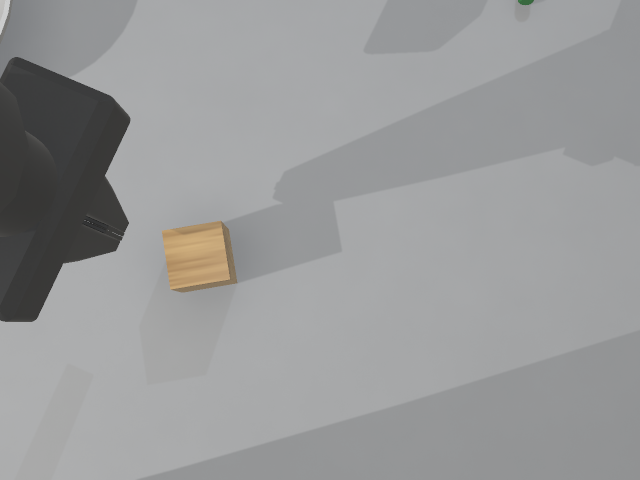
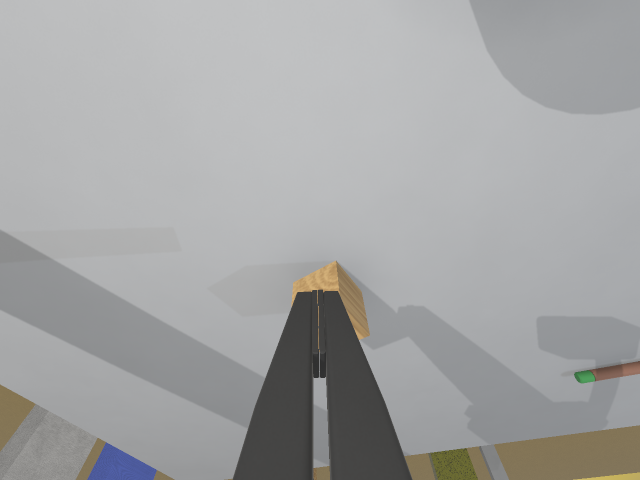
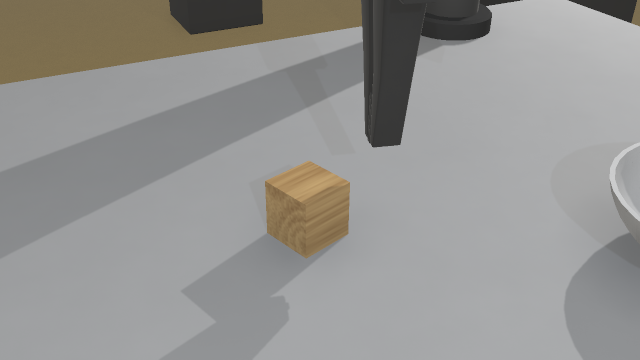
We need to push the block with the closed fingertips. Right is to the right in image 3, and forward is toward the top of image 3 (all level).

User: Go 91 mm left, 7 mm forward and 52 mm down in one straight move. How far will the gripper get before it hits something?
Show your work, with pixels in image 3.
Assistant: Path of the gripper's tip: [382, 140] to [233, 207]
Height above the table: 56 mm to 4 mm
After 37 mm, a finger hits the block at [320, 166].
Answer: About 37 mm
